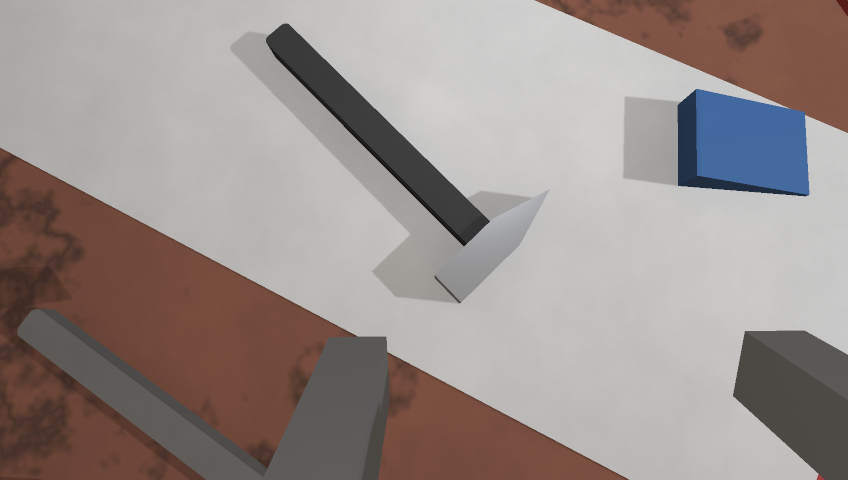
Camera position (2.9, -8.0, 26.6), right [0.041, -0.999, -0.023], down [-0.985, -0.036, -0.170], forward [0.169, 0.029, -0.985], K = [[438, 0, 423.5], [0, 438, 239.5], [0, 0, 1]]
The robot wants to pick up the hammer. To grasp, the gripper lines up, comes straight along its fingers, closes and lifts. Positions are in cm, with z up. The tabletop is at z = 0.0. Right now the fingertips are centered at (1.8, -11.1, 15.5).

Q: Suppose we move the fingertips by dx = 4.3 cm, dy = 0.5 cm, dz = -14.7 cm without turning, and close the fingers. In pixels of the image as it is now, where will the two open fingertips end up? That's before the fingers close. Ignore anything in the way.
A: (409, 263) and (551, 260)

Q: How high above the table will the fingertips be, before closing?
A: 0.9 cm

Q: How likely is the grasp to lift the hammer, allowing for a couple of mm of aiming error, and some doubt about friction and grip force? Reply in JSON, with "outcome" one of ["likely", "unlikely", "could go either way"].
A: {"outcome": "likely"}

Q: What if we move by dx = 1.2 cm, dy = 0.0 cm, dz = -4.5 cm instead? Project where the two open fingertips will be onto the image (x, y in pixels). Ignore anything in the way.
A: (403, 315) and (644, 311)

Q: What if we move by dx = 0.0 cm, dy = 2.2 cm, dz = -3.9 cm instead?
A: (336, 350) and (589, 346)

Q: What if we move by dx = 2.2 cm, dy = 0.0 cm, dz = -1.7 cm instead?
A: (398, 281) and (689, 276)
